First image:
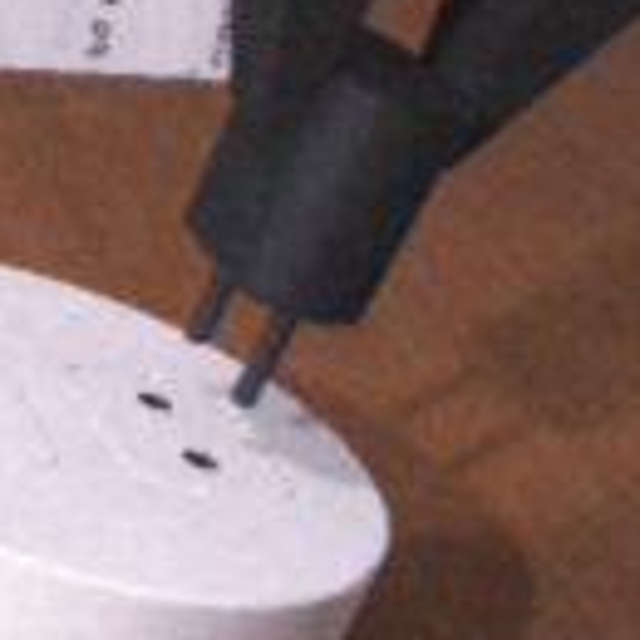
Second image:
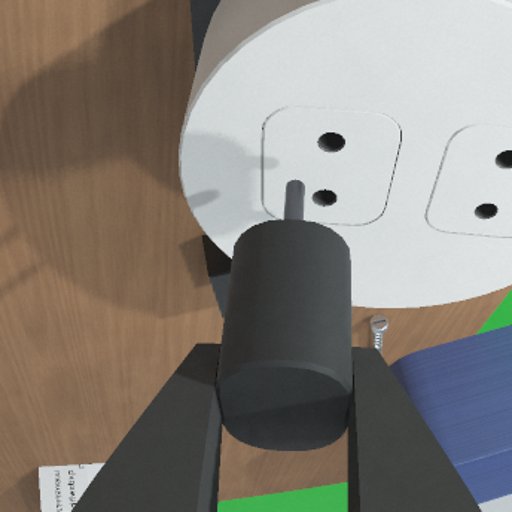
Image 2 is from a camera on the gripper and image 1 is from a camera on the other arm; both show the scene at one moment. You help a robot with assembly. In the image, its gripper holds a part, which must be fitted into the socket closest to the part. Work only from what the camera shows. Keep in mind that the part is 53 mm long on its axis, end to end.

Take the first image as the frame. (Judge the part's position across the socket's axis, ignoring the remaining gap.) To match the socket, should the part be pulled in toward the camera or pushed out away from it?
Pulled in
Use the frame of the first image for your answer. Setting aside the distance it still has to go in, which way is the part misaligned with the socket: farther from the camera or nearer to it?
Farther
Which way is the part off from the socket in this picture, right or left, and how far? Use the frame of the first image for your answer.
Right, 2.1 mm
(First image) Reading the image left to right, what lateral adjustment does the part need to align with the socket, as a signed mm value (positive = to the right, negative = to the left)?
-2.1 mm
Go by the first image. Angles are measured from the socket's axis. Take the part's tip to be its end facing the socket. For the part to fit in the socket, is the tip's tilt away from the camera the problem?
Yes
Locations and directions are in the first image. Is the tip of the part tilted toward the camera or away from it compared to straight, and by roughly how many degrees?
Away from the camera, 3°
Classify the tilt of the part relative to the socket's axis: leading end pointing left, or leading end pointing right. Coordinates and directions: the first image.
left
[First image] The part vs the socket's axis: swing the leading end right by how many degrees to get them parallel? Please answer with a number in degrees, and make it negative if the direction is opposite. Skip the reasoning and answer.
3
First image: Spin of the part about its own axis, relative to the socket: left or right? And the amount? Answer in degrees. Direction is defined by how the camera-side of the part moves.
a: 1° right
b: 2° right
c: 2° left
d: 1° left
b
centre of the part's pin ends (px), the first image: x=217, y=370
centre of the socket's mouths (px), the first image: x=177, y=430
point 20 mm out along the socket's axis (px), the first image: x=225, y=317
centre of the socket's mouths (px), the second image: x=327, y=171
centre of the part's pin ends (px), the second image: x=295, y=214
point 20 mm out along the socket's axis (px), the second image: x=327, y=235
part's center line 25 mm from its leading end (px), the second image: x=290, y=296
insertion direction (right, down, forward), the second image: [0.02, -0.88, 0.48]
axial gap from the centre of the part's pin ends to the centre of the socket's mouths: 8.2 mm
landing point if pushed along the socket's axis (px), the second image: x=296, y=190
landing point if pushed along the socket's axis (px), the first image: x=197, y=414
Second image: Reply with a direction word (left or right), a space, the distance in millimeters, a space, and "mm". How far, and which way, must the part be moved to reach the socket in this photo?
right 7.6 mm
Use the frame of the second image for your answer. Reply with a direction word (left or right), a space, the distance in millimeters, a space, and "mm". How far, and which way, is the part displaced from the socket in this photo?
left 7.6 mm
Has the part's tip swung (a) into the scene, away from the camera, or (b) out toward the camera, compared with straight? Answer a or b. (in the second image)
a
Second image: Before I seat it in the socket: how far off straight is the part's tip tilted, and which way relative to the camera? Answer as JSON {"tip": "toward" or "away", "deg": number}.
{"tip": "away", "deg": 4}
